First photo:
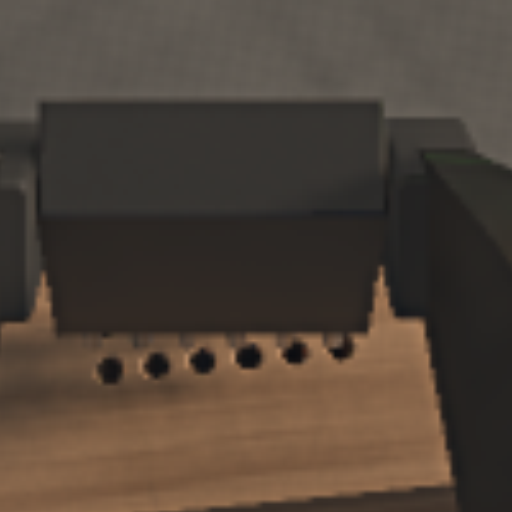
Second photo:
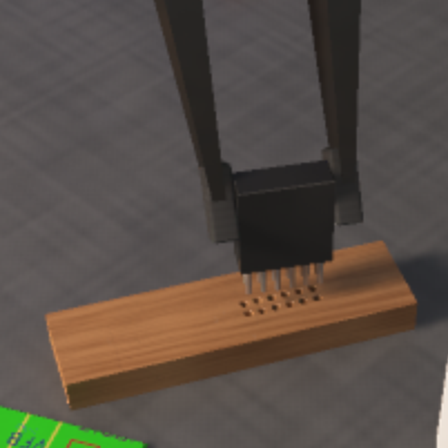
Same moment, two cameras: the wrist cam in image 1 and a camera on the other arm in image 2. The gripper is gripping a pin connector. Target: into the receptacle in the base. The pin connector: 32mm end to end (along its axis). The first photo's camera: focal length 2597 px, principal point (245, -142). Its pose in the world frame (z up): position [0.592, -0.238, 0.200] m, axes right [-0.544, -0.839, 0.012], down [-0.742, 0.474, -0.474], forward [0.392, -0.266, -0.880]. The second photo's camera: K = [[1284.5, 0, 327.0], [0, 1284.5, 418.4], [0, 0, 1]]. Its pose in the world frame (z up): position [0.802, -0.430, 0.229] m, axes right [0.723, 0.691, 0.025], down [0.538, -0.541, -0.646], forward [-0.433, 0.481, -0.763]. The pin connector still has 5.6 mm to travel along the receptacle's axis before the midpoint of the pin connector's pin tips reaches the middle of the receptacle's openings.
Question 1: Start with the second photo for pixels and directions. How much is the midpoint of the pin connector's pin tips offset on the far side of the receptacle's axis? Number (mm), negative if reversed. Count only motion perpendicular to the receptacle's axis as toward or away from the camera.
0.6
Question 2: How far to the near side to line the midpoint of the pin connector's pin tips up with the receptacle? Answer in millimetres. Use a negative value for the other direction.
0.6
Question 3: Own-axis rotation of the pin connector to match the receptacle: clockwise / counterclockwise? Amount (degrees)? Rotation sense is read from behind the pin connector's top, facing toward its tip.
Counterclockwise, 5.4°
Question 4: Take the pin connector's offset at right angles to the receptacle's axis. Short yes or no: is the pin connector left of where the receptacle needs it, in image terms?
No
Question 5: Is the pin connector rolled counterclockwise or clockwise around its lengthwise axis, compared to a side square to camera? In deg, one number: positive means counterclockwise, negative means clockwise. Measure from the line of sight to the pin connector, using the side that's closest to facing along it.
12.5
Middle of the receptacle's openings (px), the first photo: (222, 336)
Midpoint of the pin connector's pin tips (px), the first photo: (212, 318)
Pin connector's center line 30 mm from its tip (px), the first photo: (212, 168)
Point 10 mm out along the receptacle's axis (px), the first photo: (223, 292)
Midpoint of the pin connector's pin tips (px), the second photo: (283, 282)
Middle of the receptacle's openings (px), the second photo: (280, 300)
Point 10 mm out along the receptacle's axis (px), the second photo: (280, 270)
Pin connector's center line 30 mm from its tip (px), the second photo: (283, 184)
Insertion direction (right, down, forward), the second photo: [-0.02, 0.65, 0.76]
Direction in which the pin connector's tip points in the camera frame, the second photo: [-0.02, 0.65, 0.76]
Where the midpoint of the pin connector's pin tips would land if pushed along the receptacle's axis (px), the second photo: (283, 299)
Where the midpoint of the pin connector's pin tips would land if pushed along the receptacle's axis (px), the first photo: (212, 341)
